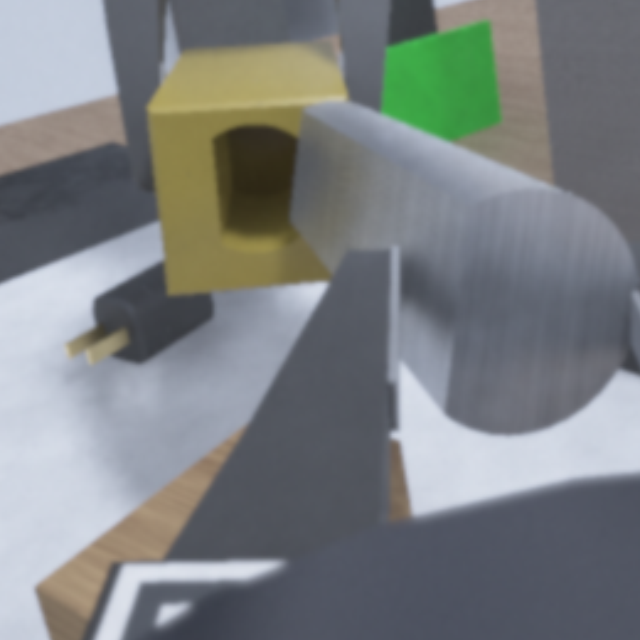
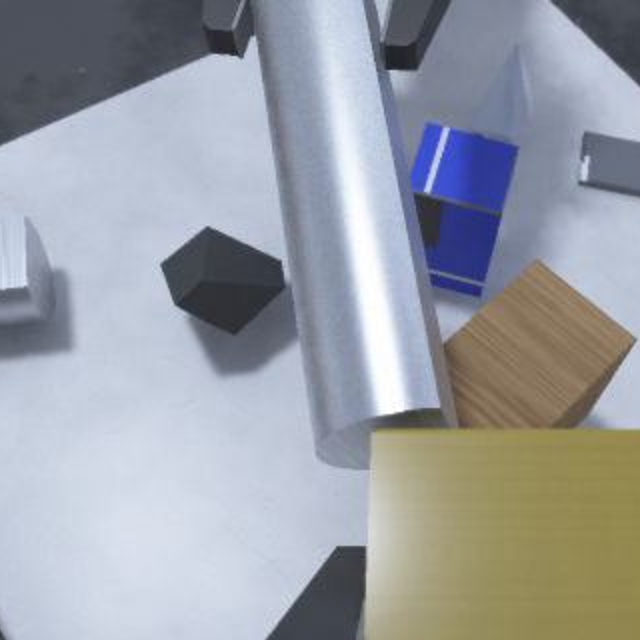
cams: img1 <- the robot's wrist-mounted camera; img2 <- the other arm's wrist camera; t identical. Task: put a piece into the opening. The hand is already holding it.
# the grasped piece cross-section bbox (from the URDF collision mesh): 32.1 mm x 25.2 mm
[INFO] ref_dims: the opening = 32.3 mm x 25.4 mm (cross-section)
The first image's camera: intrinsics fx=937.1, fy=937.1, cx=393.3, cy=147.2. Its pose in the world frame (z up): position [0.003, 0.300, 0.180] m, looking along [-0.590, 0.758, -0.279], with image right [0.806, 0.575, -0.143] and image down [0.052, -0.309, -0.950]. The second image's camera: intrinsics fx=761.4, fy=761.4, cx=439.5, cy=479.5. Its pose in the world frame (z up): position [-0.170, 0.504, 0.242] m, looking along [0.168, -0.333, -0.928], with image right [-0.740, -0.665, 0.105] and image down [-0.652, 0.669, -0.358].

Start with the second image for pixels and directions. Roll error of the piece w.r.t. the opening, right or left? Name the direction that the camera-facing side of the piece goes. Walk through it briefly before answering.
Across its tip, its midline runs from (338, 456) to (471, 426)
Matched to the opening, that would run from (335, 453) to (471, 430)
So it's rolled about 11° left
=> Left
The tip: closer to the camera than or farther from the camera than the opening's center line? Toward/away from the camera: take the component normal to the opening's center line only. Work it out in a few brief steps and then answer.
The second image: tip at (403, 441), opening at (505, 474)
The first image: tip at (334, 168), opening at (256, 189)
Let g be the gap along the axis, d the offset away from the second image's camera, and s the offset to the right in the second image
s ≈ -18.6 mm
In the second image it looks 6.5 mm out along the axis: 0.93 g - 0.36 d - 0.03 s = 6.5
In the first image it looks -6.5 mm out along the axis: 0.3 g + 0.94 d + 0.14 s = -6.5
Solving: g = 4.3 mm, d = -5.5 mm
=> Closer
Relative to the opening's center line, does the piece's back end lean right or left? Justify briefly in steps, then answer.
Tip at (403, 441)
50 mm back along its center line: (362, 205)
If it were straight, that would be at (408, 218)
The difference has a component of 43.1 px left
At about 4.95 px/mm, that's 43.1 / 4.95 = 8.7 mm
Its back end leans asin(8.7 / 50) = 10° that way, so its tip points right
=> Left
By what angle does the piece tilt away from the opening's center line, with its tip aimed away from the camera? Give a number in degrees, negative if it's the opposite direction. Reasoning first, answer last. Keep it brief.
Tip at (403, 441)
50 mm back along its center line: (362, 205)
If it were straight, that would be at (408, 218)
The difference has a component of 18.1 px closer to the camera
At about 3.43 px/mm, that's 18.1 / 3.43 = 5.3 mm
Its back end leans asin(5.3 / 50) = 6° that way, so its tip points farther from the camera
=> +6
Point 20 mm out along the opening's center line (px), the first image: (253, 217)
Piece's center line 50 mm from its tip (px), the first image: (393, 213)
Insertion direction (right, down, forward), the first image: [-0.11, -0.26, 0.96]
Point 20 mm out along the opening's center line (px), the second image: (502, 378)
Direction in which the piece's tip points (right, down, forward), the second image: [0.18, 0.95, -0.25]
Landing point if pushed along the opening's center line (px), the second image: (403, 463)
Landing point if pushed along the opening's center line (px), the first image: (333, 163)
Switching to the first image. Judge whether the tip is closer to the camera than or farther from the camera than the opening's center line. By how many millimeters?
Closer, 5.8 mm
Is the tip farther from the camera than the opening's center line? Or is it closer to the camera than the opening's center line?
Closer
